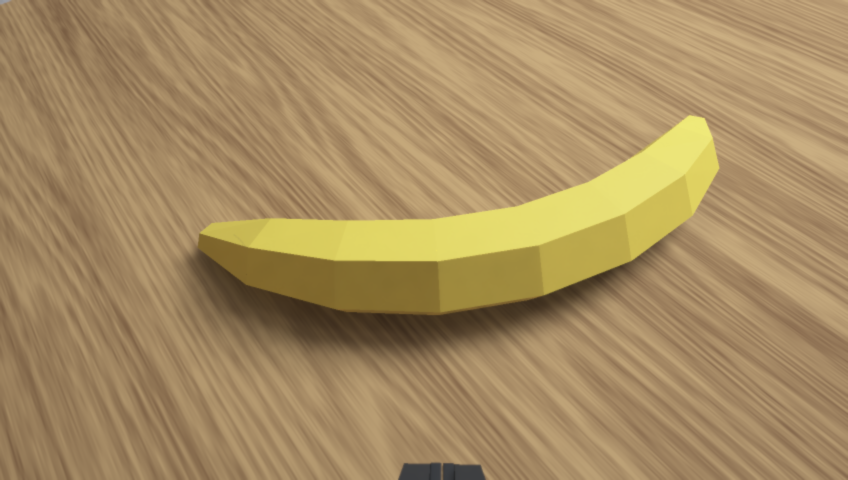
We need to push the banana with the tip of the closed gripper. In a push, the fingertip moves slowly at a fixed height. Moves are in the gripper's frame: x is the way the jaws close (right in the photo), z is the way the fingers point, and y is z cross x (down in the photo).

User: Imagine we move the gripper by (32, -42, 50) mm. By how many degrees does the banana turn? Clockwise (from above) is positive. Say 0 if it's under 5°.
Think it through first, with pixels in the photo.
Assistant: The push goes from (442, 477) to (565, 226).
In the photo, it goes mostly up.
The center of mass is at (508, 231). Projected to the push's height, it's at (508, 226).
The push's line passes right of the center of mass.
Pushing up, right of the center of mass, turns it counterclockwise.
Answer: -10
